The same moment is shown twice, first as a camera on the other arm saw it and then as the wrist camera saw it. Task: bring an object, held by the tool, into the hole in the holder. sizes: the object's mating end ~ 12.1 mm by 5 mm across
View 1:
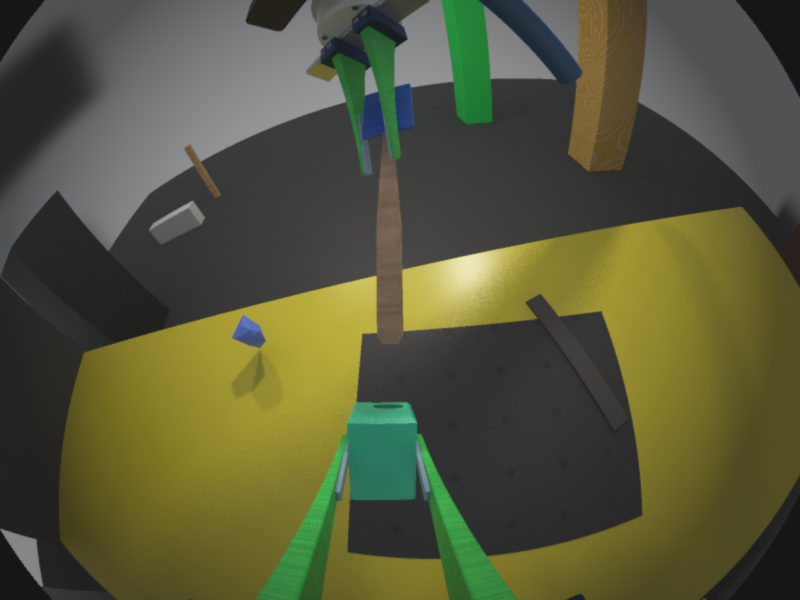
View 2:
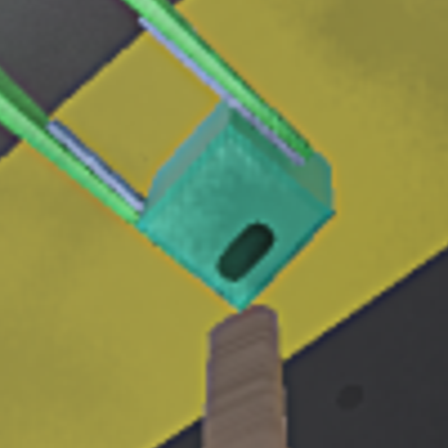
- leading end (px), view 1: (390,344)
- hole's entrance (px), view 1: (388,406)
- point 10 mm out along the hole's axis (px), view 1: (388,384)
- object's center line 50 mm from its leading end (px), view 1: (388,235)
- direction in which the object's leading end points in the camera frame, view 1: [0.01, 0.99, -0.15]
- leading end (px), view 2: (243,318)
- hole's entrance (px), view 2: (245,252)
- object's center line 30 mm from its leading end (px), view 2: (243,402)
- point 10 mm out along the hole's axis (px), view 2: (243,270)
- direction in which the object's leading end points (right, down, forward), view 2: [-0.09, -0.22, 0.97]
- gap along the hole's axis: 27.7 mm
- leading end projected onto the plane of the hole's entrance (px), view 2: (249,261)
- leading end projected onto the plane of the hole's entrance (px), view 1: (390,405)
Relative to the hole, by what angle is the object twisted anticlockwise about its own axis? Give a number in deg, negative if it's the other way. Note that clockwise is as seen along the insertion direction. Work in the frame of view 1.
-22.4
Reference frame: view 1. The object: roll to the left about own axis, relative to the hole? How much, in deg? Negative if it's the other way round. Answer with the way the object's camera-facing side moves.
22.4
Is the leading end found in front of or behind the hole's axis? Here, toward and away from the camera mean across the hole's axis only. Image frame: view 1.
behind
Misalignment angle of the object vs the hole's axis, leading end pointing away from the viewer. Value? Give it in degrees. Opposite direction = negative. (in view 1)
-2.7
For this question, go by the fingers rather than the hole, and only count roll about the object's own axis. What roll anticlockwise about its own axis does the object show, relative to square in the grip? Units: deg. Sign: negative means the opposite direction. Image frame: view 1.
24.5
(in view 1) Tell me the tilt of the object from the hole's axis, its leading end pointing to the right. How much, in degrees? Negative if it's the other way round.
0.4
